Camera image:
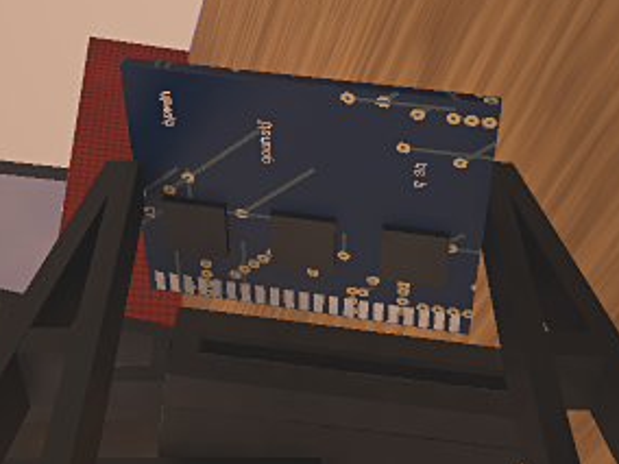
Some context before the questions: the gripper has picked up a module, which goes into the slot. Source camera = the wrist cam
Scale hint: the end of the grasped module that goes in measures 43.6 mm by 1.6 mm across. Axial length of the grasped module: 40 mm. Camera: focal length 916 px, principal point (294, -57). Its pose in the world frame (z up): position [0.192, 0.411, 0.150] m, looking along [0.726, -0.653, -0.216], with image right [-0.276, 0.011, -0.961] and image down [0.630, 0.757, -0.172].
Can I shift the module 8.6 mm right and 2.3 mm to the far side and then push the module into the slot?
Not yet. Tilt the module's tail end 8 deg right, pivoting on its leading end. Turn it 7 deg counterclockwise, as seen from its tail end. Then make that move, and guide it straight in.
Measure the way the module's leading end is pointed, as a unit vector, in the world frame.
[0.91, 0.31, -0.27]
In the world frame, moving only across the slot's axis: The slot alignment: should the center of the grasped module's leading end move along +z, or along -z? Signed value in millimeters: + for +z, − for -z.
-8.8
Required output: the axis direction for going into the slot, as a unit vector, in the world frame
[0.95, 0.30, -0.12]
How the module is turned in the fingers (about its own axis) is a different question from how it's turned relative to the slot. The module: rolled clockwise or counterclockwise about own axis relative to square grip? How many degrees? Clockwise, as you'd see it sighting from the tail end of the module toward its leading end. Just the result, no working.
Clockwise, 9 deg
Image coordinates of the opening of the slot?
(356, 362)
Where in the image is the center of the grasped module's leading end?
(306, 307)
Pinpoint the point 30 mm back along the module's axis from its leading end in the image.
(305, 144)
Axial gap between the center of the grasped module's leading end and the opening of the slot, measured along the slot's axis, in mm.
11.4 mm
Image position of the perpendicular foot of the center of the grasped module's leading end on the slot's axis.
(370, 312)
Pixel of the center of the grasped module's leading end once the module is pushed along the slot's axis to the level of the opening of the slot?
(294, 357)
